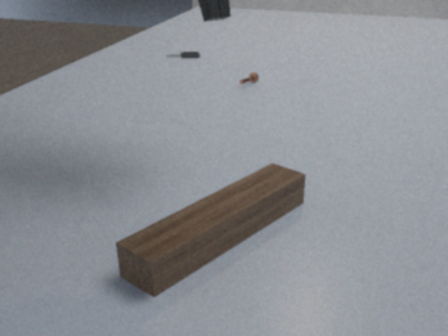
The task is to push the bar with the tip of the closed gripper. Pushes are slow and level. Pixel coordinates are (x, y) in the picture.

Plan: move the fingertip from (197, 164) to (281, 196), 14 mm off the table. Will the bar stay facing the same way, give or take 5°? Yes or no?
No
